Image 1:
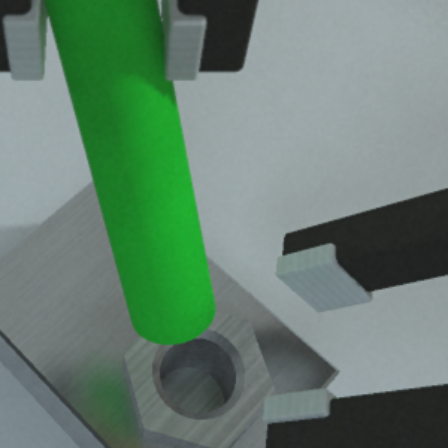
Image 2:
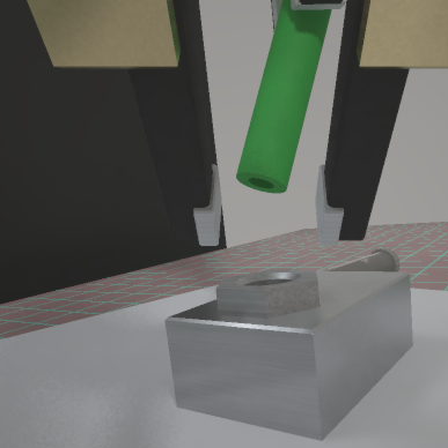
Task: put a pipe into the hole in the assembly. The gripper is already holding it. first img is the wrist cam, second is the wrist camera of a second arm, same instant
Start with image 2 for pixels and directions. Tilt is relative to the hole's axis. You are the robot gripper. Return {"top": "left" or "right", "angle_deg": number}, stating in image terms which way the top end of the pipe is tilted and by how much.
{"top": "right", "angle_deg": 19}
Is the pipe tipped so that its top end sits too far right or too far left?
right
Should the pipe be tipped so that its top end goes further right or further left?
left
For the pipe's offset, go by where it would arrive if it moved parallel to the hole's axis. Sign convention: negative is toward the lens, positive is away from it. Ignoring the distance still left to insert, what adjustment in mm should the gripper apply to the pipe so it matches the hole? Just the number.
-8.7
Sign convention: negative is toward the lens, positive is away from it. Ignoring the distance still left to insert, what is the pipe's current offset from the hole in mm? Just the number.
8.7
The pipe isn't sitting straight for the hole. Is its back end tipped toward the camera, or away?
Away
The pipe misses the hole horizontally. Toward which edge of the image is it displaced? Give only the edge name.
right
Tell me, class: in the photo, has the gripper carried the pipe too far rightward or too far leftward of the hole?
It has carried it too far rightward.
